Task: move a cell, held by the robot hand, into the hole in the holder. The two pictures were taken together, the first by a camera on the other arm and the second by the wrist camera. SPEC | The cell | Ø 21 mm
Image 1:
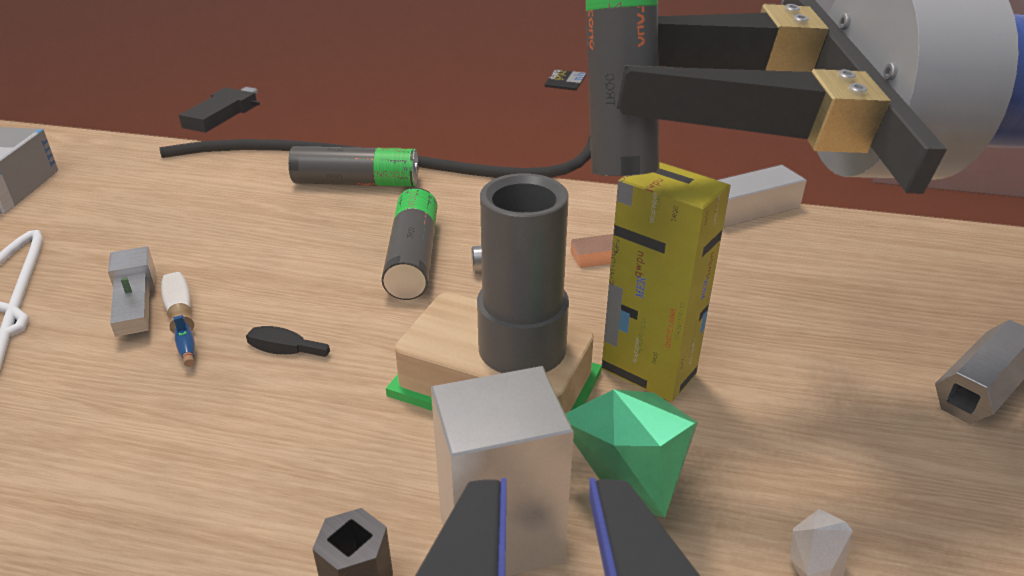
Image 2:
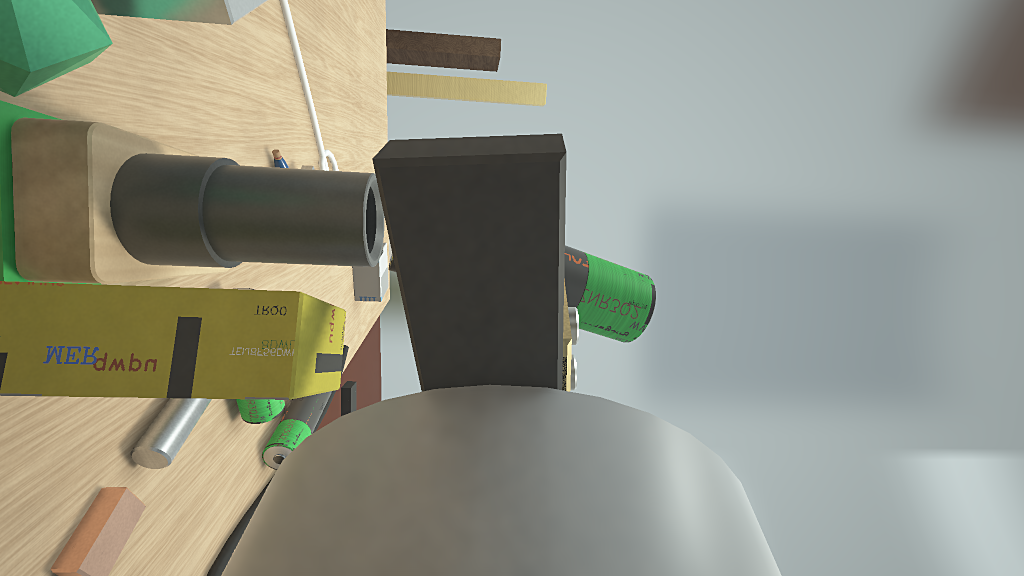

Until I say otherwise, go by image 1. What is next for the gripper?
Tilt the cell's tail end 5° right and 19° closer to the camera, pivoting on its tip. Shift the cell 32 mm left and 7 mm farther from the camera. Then push it straight in.
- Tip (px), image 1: [625, 171]
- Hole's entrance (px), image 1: [524, 193]
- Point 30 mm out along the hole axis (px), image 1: [525, 107]
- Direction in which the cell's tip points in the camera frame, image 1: [0.06, 0.96, 0.28]
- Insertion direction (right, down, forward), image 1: [0.00, 0.81, 0.58]
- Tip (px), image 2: [400, 229]
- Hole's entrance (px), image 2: [375, 220]
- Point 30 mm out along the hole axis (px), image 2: [470, 225]
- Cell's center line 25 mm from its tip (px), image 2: [492, 260]
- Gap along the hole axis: 13 mm
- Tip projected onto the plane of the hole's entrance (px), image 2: [346, 227]
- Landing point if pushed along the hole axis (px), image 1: [621, 208]
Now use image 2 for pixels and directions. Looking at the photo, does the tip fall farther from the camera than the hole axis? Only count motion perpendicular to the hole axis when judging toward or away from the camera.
No
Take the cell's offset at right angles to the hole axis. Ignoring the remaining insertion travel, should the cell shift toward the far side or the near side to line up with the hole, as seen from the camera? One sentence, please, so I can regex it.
It should shift toward the far side.
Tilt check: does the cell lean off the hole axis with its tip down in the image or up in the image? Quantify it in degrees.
17° up
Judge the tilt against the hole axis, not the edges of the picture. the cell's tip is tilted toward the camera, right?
yes
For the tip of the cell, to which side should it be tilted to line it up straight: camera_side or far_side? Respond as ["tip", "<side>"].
["tip", "far_side"]
